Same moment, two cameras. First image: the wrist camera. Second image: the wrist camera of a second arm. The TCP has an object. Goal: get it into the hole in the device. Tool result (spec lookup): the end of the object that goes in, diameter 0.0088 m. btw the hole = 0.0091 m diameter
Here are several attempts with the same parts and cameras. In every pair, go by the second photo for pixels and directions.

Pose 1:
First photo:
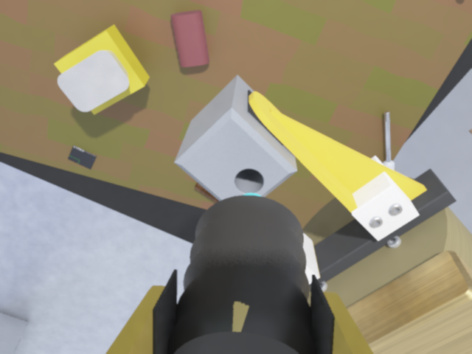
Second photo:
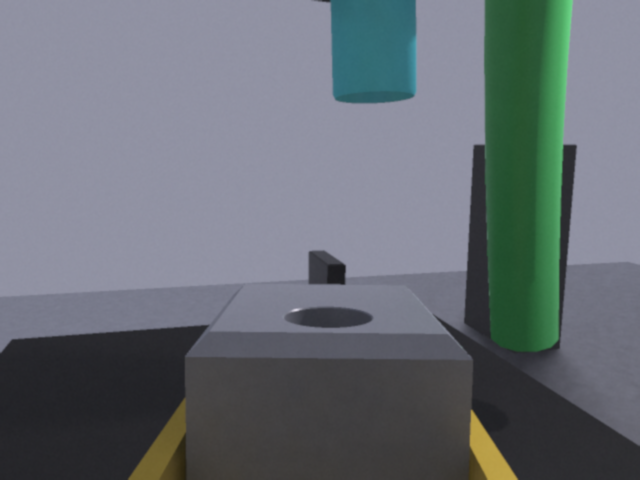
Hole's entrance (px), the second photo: (327,316)
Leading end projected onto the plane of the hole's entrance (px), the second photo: (370,309)
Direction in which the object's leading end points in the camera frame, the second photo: [0.03, 0.99, 0.11]

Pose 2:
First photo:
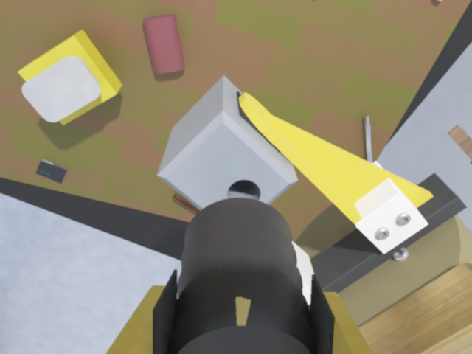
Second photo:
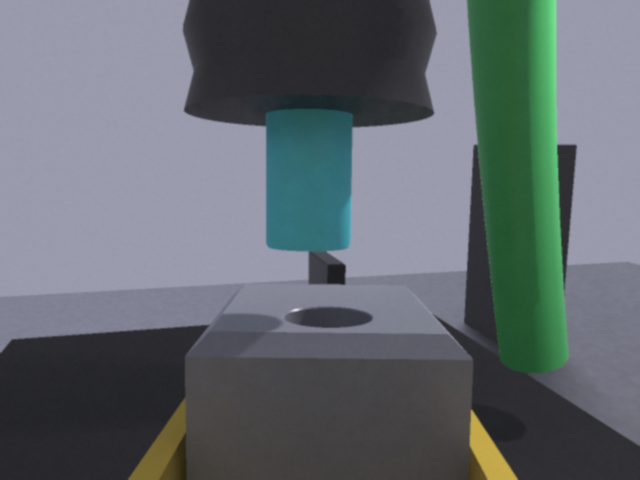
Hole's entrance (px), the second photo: (327,316)
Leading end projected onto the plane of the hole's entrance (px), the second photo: (307,314)
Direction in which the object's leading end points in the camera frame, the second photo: [-0.01, 0.99, 0.10]

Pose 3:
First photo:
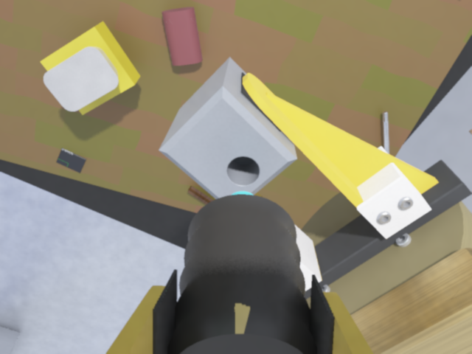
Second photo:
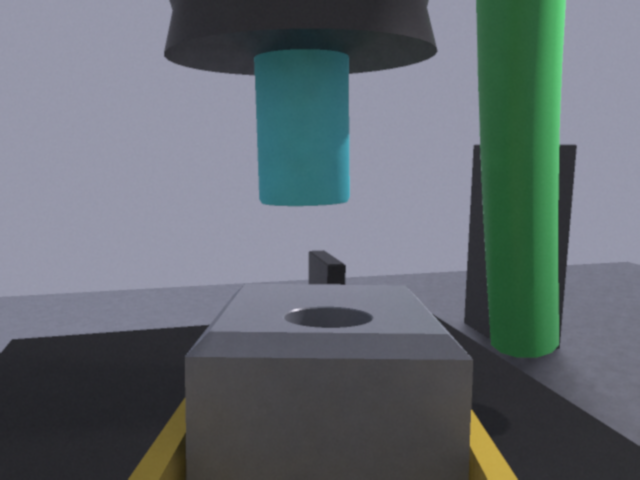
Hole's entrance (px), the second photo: (327,316)
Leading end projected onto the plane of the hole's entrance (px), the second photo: (303,321)
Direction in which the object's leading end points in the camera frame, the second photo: [0.02, 0.99, 0.16]

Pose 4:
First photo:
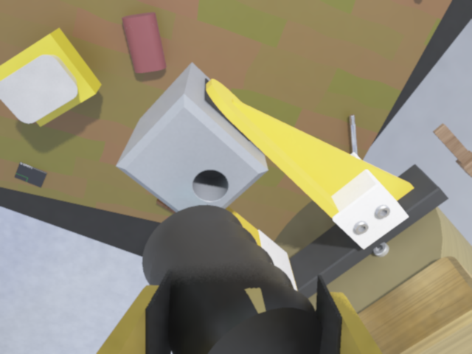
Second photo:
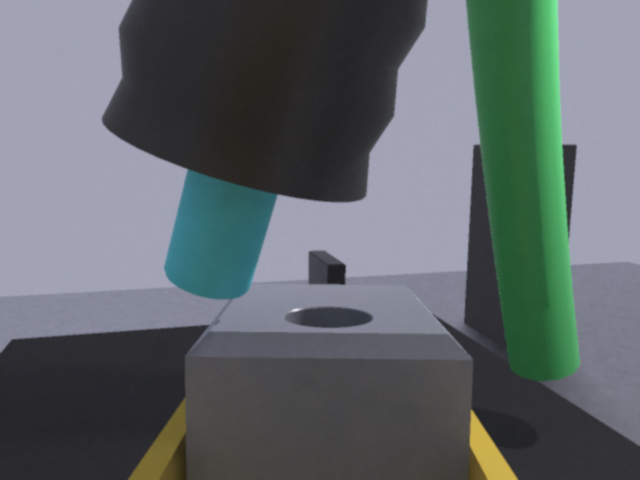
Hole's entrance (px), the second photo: (327,316)
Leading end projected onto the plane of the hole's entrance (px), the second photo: (207,317)
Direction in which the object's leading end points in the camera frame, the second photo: [-0.30, 0.91, 0.30]
